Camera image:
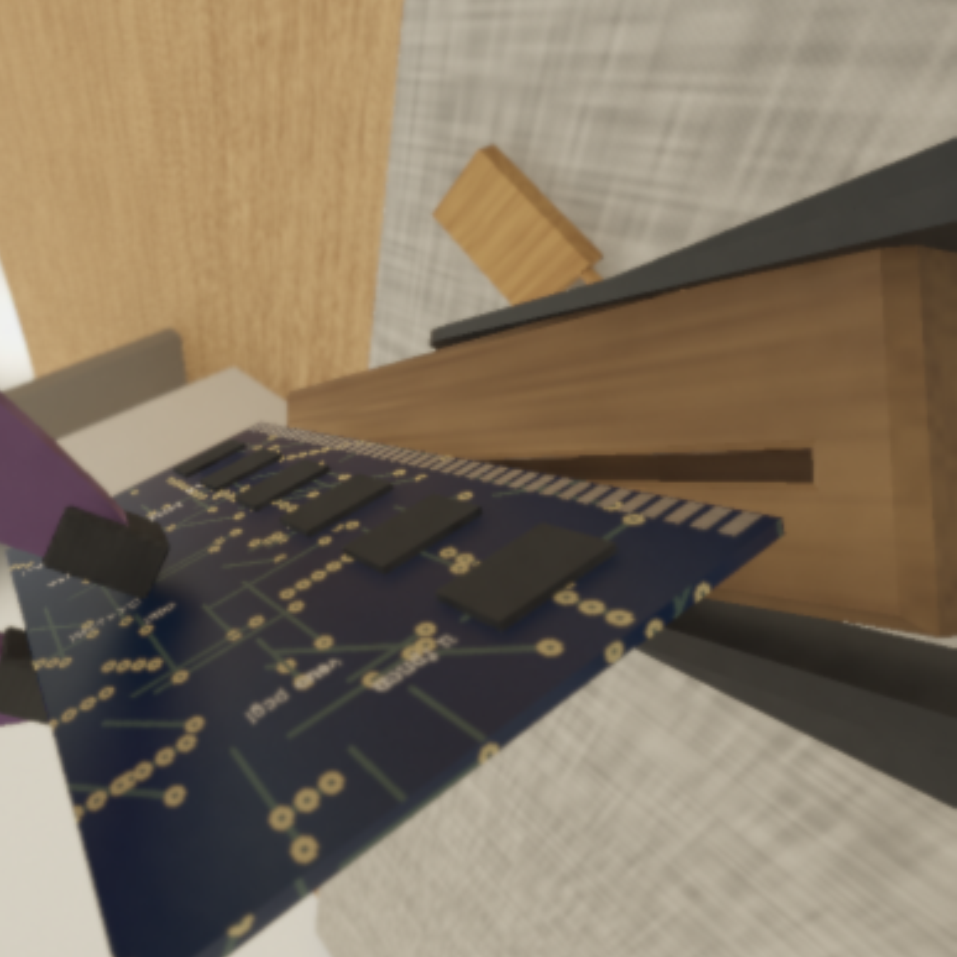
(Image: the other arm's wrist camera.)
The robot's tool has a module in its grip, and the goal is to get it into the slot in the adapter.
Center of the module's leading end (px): [403, 451]
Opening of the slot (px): [436, 469]
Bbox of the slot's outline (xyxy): [299, 447, 796, 482]
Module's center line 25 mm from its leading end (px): [264, 529]
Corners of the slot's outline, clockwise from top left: [299, 464], [795, 447], [796, 482], [299, 478]
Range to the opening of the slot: 10.3 cm
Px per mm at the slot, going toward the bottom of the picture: 6.4
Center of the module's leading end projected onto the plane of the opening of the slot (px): [449, 453]
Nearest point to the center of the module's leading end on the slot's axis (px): [391, 468]
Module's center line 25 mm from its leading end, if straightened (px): [249, 445]
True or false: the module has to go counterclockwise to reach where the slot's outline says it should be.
True.
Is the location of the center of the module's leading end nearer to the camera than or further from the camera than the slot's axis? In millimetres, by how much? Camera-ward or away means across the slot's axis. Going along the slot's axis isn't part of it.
2.6 mm nearer
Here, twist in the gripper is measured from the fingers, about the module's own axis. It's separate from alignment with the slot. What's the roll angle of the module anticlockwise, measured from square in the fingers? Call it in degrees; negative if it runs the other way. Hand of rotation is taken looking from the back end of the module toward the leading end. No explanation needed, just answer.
14
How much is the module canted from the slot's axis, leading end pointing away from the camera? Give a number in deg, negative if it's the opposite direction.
0
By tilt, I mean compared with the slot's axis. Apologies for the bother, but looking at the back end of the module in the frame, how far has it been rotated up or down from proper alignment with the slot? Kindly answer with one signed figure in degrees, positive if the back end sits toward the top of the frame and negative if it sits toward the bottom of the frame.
-27°
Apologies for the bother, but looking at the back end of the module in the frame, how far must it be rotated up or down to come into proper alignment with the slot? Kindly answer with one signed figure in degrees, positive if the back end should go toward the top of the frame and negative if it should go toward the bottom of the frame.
+27°
